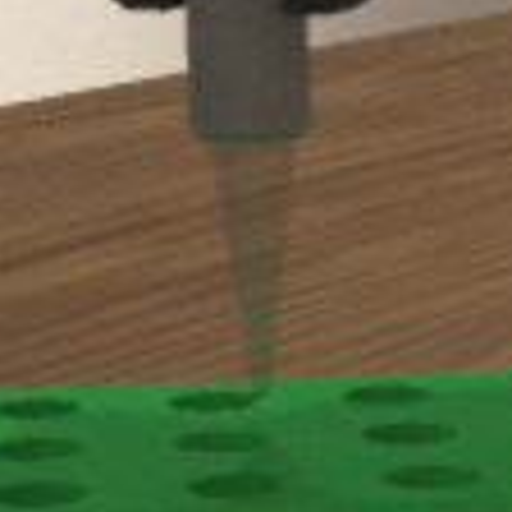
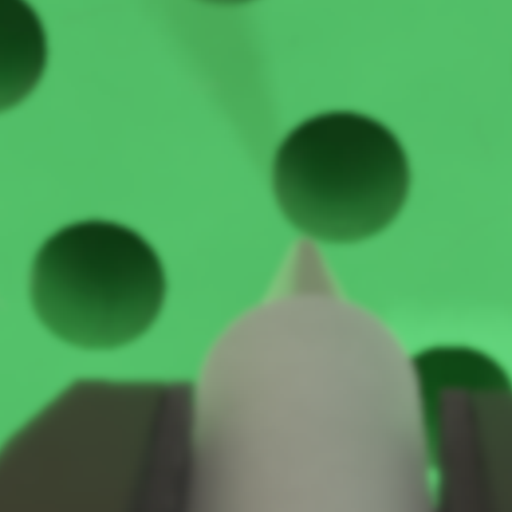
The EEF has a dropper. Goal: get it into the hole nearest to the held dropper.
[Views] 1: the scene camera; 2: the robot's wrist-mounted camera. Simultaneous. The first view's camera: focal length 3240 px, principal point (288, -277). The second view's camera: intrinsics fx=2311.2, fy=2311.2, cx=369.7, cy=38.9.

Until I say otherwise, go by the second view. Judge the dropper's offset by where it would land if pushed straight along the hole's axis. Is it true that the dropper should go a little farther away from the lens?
No

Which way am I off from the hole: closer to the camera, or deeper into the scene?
Deeper into the scene.

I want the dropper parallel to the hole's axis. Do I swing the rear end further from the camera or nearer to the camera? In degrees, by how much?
0°

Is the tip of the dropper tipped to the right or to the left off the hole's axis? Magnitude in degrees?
Left, 1°

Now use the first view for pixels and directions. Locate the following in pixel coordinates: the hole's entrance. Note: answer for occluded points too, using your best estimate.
(223, 441)

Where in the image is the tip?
(260, 393)

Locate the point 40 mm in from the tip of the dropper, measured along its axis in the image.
(247, 44)

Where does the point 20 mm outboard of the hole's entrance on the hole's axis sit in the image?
(219, 265)

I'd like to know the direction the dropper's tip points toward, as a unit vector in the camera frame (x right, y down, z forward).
[0.04, 1.00, 0.00]

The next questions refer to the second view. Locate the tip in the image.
(304, 251)

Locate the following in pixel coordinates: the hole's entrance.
(340, 177)

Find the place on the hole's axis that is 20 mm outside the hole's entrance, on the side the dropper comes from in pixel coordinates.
(342, 257)

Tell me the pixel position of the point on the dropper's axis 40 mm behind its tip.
(308, 458)

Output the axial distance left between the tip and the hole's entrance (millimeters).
4.6 mm

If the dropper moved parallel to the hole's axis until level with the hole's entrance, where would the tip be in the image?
(304, 233)

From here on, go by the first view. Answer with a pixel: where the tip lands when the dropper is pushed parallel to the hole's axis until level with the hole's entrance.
(261, 434)

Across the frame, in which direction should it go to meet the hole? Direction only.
left

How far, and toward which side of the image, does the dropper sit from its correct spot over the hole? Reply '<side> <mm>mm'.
right 4.3mm
